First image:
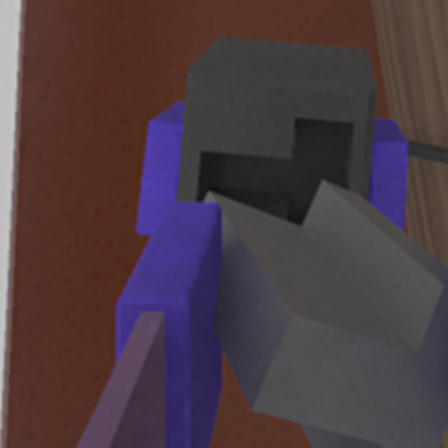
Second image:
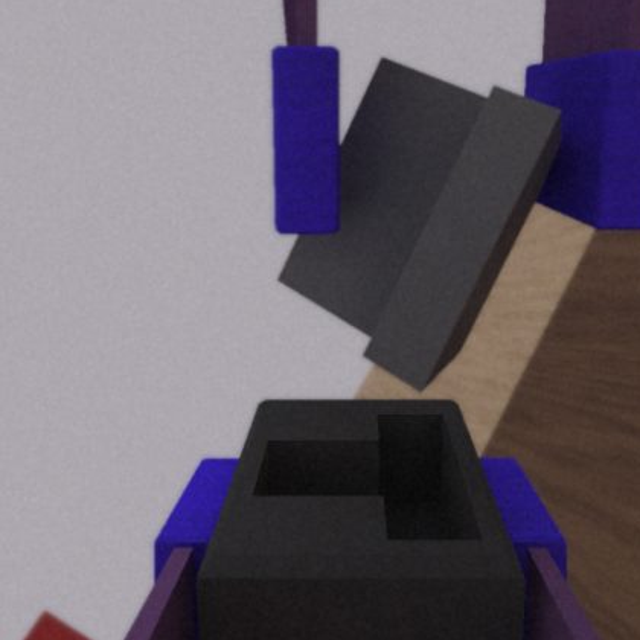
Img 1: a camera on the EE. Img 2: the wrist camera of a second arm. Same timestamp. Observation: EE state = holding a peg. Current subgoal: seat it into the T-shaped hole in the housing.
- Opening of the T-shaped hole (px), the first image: x=272, y=192
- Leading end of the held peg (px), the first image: x=263, y=247
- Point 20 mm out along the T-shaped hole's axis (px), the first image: x=261, y=245
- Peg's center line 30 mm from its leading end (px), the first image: x=351, y=367
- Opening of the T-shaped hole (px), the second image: x=359, y=465
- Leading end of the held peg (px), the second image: x=363, y=321
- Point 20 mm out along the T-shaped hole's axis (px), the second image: x=360, y=331
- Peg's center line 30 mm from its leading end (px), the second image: x=458, y=124
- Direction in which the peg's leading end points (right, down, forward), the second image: [-0.43, 0.90, 0.07]
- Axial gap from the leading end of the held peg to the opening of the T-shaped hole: 21.3 mm
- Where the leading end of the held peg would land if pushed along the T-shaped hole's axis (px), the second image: x=363, y=464
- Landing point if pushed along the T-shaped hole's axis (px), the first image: x=275, y=191
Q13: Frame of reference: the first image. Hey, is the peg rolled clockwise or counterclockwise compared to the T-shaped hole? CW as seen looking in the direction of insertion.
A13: Clockwise
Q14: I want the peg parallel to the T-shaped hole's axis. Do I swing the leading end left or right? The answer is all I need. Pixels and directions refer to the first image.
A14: Right
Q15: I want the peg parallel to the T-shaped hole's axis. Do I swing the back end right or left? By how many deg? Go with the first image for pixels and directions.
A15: Left, 25°
